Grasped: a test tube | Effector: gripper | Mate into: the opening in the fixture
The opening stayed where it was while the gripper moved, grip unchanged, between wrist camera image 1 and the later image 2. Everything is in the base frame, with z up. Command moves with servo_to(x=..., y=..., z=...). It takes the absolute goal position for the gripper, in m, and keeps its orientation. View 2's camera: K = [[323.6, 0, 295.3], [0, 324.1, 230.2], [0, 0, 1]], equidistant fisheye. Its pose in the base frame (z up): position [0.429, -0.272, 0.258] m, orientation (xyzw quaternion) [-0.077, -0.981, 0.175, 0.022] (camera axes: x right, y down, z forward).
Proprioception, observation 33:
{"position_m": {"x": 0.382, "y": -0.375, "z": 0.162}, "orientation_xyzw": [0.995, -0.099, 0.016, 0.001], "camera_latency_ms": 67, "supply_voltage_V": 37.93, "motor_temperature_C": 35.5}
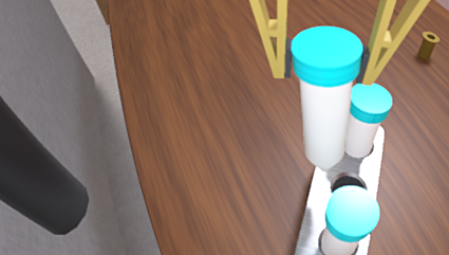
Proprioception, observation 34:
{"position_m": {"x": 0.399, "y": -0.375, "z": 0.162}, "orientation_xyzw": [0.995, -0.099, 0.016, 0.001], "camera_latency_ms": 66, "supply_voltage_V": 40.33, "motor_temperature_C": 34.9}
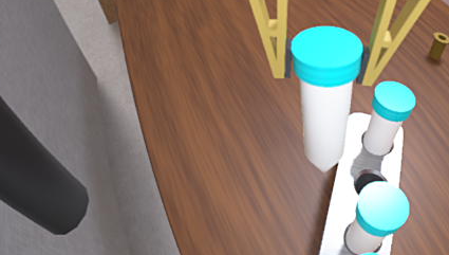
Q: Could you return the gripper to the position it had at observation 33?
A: servo_to(x=0.382, y=-0.375, z=0.162)
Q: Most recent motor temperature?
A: 34.9 C
